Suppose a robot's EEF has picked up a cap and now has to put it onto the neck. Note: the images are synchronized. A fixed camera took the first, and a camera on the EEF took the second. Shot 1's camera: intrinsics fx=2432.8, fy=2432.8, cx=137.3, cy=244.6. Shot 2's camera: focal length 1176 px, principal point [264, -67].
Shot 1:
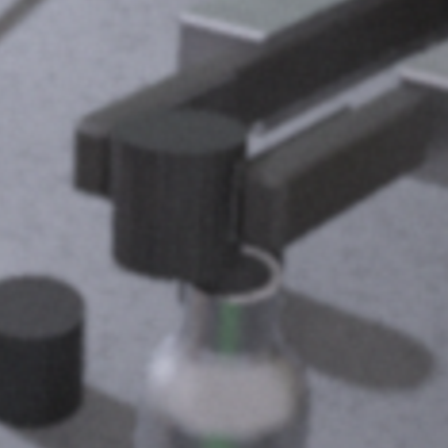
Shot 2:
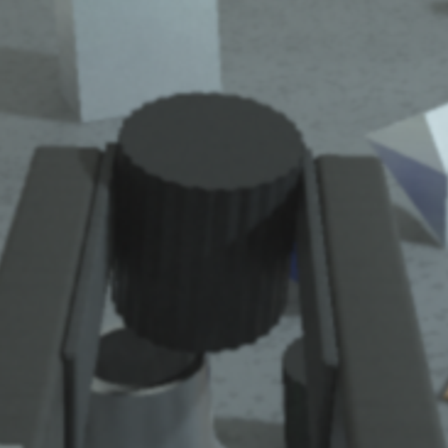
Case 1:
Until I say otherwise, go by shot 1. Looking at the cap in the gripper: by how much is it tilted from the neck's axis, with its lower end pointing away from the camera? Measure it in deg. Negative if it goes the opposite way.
-12

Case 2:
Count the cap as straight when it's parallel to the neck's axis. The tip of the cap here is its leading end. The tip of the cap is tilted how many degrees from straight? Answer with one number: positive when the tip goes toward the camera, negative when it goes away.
+12°

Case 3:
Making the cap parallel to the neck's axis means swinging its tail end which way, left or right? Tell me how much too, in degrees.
right, 1°

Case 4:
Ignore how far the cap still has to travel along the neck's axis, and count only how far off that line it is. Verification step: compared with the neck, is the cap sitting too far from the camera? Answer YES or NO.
NO
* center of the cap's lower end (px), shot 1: [177, 257]
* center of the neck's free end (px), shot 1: [233, 272]
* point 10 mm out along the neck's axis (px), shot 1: [237, 218]
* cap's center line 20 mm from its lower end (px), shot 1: [181, 135]
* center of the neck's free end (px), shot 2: [139, 353]
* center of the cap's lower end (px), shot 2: [199, 293]
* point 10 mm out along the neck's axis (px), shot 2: [133, 269]
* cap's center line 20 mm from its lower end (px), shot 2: [211, 143]
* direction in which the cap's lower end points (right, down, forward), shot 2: [-0.09, 0.93, 0.35]
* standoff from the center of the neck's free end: 3.4 mm
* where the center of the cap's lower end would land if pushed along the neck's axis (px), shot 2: [200, 320]
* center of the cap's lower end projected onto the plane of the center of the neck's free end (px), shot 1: [176, 276]
